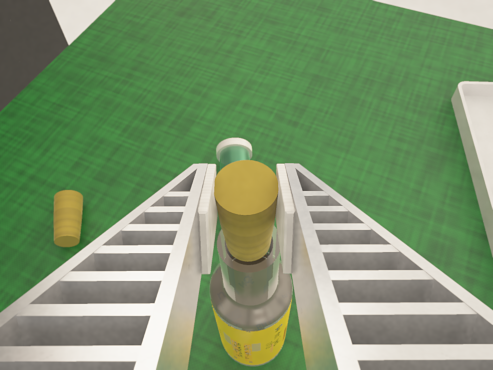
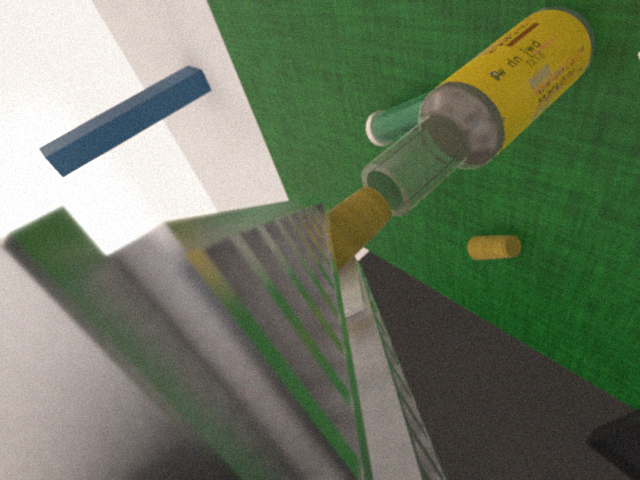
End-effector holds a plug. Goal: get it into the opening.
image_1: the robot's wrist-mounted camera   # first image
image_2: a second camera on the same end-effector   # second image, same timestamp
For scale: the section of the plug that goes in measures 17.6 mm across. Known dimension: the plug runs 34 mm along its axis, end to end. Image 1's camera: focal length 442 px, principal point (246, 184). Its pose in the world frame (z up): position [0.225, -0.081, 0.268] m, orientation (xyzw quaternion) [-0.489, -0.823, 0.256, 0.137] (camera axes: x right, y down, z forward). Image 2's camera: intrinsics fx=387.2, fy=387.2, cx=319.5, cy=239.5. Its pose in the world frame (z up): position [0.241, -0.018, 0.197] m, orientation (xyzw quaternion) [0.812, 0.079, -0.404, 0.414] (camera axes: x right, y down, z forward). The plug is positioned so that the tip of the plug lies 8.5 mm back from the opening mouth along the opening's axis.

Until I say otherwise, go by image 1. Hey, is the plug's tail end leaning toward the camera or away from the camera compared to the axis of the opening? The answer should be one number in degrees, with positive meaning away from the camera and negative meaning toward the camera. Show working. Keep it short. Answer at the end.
If it were straight, the plug would be seen about 27° from end-on
It's seen about 27° from end-on
Its tail end leans 27 - 27 = 0°
Final answer: 0

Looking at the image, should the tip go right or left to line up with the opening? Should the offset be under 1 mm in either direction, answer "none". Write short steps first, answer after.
Tip at (248, 241), opening at (248, 242)
Gap along the axis ≈ 8.5 mm
Pushed straight in, it lands at (248, 251)
Its miss has a component of 0.5 px left
Scale that way ≈ 2.72 px/mm
Offset = 0.5 / 2.72 = 0.2 mm
Final answer: none

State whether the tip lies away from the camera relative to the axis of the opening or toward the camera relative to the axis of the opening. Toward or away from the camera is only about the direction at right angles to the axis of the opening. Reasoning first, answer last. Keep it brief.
Image 1: tip at (248, 241), opening at (248, 242)
Image 2: tip at (375, 204), opening at (384, 191)
Let g be the gap along the axis, d the offset away from image 1's camera, and s the offset to the right in image 1
s ≈ -0.2 mm
In image 1 it looks 0.5 mm out along the axis: 0.44 g + 0.9 d = 0.5
In image 2 it looks 5.6 mm out along the axis: 0.86 g + 0.48 d - 0.18 s = 5.6
Solving: g = 8.5 mm, d = -3.6 mm
Final answer: Toward

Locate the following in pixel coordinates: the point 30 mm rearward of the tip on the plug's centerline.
(246, 194)

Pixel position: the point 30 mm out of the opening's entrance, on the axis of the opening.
(247, 199)

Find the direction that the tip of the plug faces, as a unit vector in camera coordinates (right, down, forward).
[0.02, 0.56, 0.83]

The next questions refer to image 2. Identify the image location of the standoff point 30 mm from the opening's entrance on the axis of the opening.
(327, 239)

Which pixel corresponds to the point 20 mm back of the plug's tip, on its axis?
(336, 237)

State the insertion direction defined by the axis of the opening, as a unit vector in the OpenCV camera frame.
[0.72, -0.61, 0.33]

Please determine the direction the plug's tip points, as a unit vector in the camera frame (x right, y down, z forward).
[0.72, -0.61, 0.33]

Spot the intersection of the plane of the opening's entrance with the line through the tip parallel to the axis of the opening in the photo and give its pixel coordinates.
(390, 190)
